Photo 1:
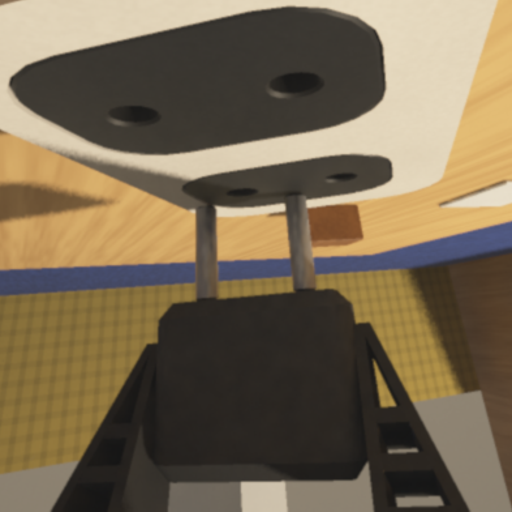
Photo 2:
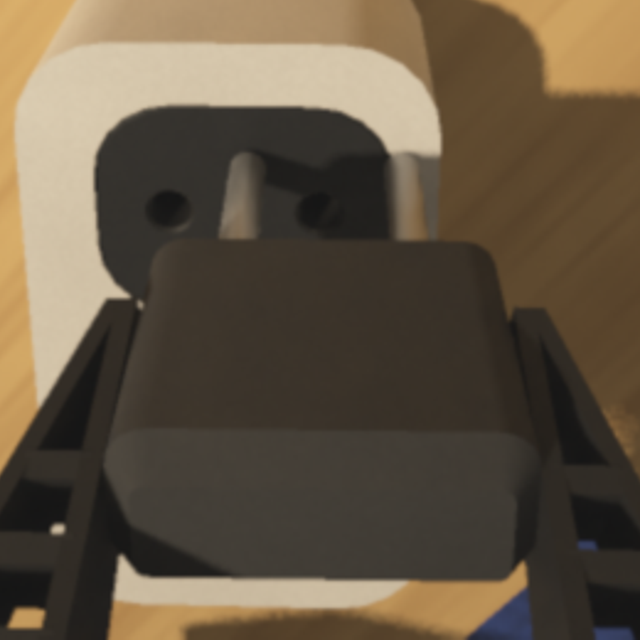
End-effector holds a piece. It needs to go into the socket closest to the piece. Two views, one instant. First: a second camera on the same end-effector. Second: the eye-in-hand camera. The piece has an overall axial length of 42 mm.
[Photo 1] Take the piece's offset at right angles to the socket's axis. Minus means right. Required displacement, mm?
-8.3 mm

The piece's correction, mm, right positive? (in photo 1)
8.3 mm

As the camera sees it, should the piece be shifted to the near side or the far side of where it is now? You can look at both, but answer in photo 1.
the near side

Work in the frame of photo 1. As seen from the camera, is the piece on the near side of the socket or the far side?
far

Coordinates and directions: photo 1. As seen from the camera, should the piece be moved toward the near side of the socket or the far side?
near
